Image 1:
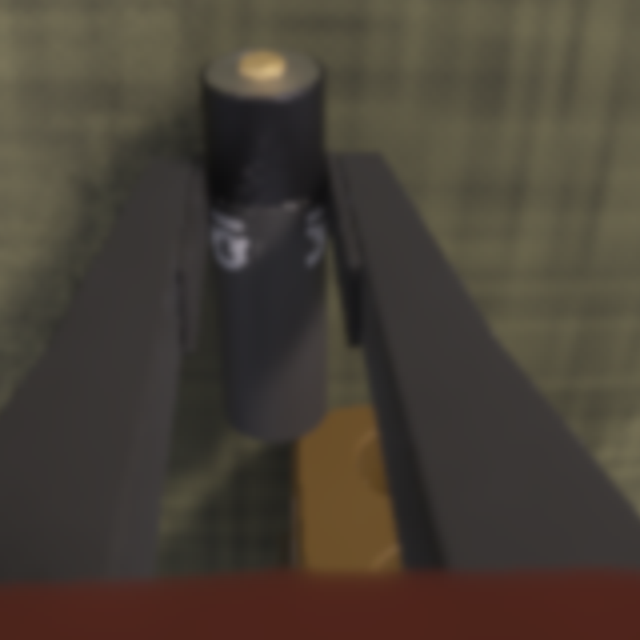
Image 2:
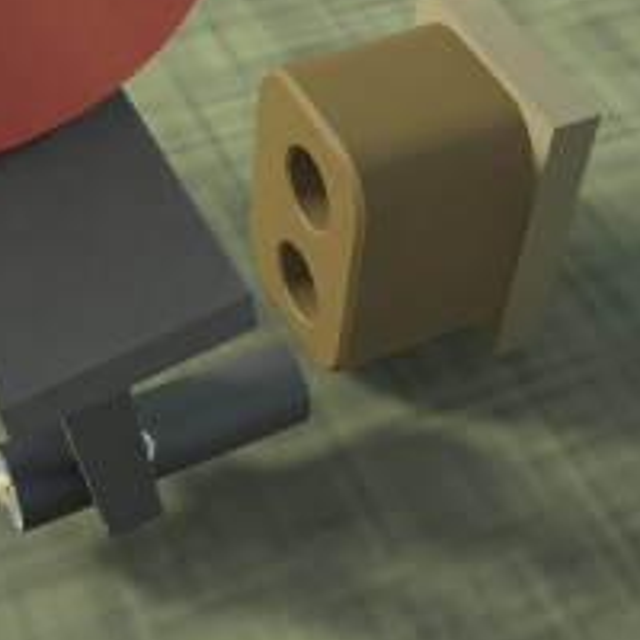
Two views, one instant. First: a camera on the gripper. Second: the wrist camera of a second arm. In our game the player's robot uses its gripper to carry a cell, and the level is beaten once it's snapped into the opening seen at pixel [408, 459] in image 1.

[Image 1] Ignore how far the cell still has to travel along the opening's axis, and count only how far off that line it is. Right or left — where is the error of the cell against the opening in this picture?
Left
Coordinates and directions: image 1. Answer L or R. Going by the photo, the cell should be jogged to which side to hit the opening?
R
